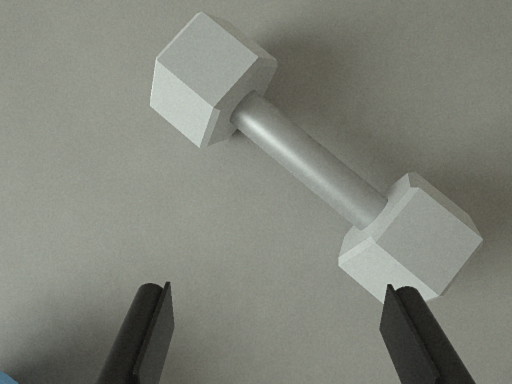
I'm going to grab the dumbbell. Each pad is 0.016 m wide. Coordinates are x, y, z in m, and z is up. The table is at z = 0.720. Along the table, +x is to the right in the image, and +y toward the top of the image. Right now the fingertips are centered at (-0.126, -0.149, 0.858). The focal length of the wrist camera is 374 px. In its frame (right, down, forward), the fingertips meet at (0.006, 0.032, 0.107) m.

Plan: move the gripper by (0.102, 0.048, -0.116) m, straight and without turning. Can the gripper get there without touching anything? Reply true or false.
false

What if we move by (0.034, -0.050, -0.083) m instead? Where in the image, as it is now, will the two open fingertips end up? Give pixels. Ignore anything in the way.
(276, 379) and (398, 381)

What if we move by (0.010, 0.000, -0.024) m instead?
(215, 292) and (387, 294)

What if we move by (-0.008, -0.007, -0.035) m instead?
(170, 307) and (329, 309)

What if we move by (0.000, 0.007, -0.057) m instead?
(201, 264) and (338, 265)
